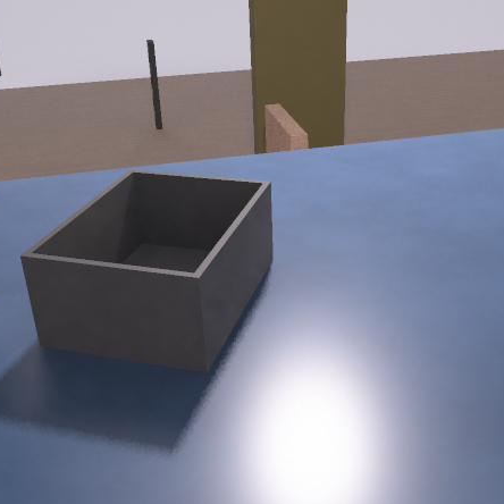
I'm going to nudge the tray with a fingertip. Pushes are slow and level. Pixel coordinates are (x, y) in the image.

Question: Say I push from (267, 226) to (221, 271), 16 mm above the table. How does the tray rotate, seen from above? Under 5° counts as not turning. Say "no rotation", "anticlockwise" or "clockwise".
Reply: clockwise
